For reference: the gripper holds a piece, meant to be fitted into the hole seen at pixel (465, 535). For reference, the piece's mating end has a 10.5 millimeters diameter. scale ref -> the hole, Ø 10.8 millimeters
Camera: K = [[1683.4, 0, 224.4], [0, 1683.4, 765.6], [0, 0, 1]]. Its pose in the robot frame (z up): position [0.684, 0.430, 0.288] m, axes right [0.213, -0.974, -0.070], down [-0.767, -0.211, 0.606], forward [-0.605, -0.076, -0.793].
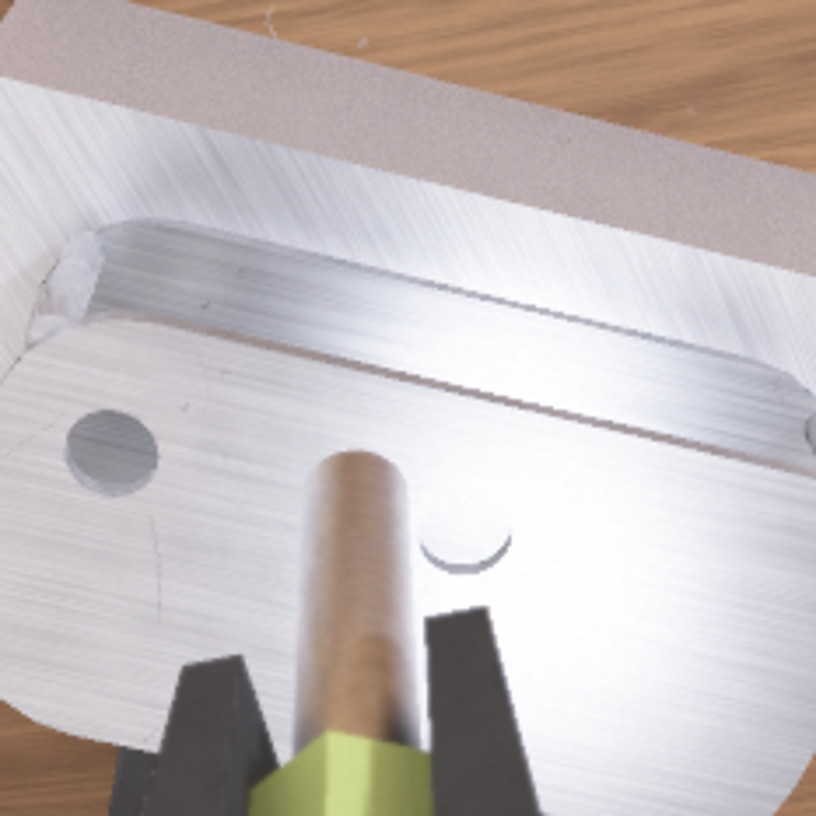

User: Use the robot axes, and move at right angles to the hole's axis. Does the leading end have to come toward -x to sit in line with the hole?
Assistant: Yes
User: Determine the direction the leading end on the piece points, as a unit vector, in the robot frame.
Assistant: [0.06, 0.03, -1.00]
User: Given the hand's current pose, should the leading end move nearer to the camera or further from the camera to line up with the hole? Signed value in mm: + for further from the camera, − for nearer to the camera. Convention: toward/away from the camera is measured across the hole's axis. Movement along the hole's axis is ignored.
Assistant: 18
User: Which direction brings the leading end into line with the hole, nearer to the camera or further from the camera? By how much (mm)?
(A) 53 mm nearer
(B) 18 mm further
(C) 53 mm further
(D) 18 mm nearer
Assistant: B
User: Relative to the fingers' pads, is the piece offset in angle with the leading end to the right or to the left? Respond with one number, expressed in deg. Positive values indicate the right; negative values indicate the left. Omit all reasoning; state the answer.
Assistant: 0
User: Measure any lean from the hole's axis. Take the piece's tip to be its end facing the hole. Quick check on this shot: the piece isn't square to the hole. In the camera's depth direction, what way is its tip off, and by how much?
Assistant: Toward the camera, 4°
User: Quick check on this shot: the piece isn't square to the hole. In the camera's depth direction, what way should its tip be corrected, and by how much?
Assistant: Away from the camera, 4°
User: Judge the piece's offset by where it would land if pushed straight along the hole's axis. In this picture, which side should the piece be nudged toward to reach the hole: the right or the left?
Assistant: It should be nudged toward the right.
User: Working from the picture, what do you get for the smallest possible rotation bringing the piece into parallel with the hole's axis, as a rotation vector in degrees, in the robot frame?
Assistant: [-2, 4, 0]
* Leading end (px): (354, 496)
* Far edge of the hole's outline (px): (466, 575)
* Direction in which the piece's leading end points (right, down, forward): [0.05, -0.66, 0.75]
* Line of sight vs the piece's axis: 32°
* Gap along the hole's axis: 23 mm
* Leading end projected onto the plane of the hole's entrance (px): (356, 397)
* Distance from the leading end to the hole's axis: 21 mm
